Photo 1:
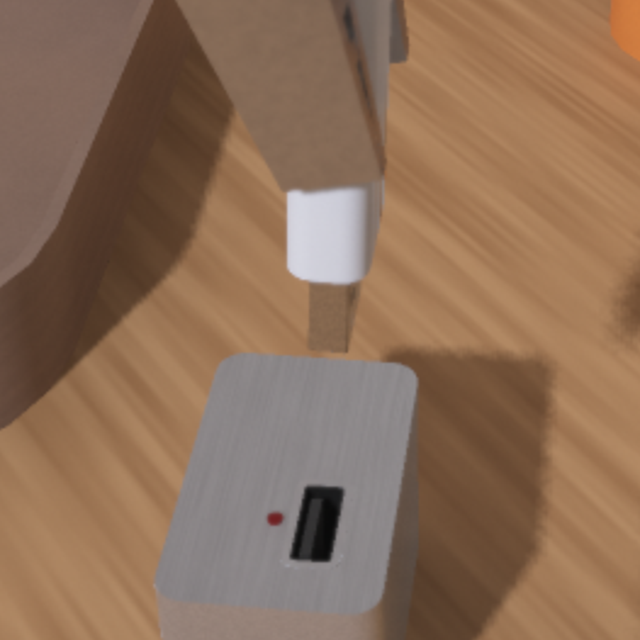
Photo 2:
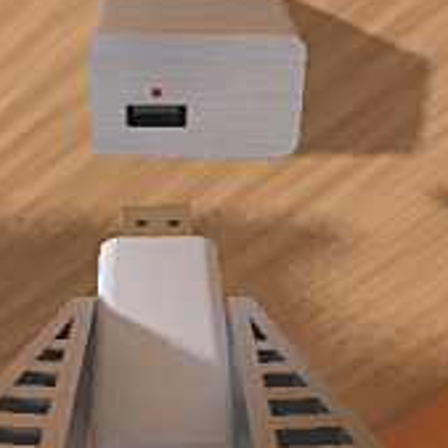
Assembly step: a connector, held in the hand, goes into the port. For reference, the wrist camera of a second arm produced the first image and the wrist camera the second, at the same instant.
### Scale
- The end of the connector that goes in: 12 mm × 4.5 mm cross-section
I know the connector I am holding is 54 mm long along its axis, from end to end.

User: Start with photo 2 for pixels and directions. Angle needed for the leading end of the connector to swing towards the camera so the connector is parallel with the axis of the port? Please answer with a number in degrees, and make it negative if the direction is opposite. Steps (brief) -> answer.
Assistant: Leading end at (157, 214)
30 mm back along its center line: (160, 334)
If it were straight, that would be at (154, 328)
The difference has a component of 5.8 px further from the camera
At about 5.15 px/mm, that's 5.8 / 5.15 = 1.1 mm
Its back end leans asin(1.1 / 30) = 2° that way, so its leading end points nearer to the camera
Answer: -2
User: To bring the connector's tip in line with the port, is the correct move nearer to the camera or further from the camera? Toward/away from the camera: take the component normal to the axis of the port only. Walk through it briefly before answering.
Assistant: Photo 2: leading end at (157, 214), port at (156, 115)
Photo 1: leading end at (335, 319), port at (317, 523)
Let g be the gap along the axis, d the offset away from photo 2's camera, and s the offset to the right in photo 2
s ≈ 0.6 mm
In photo 2 it looks 17.2 mm out along the axis: 0.44 g + 0.9 d = 17.2
In photo 1 it looks 22.6 mm out along the axis: 0.69 g - 0.15 d + 0.71 s = 22.6
Solving: g = 32.8 mm, d = 3.1 mm
Answer: nearer
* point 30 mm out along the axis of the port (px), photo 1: (309, 339)
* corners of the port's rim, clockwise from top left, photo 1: (305, 484), (345, 487), (330, 563), (288, 560)
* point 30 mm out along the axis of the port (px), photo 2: (154, 191)
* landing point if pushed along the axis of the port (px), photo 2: (158, 128)
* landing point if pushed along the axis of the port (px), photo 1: (342, 521)
